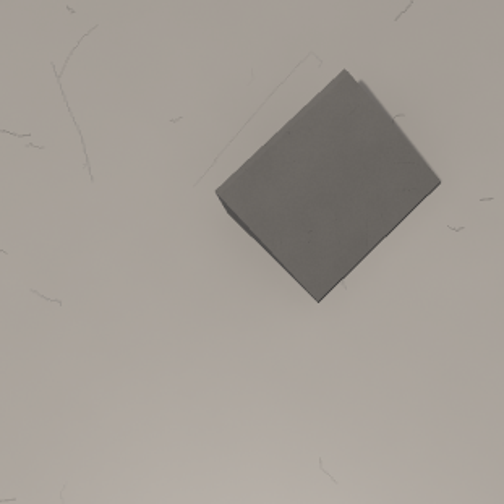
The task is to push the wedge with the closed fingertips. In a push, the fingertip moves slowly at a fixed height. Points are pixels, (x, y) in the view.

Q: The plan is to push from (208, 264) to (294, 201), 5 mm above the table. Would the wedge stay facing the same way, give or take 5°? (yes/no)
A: yes
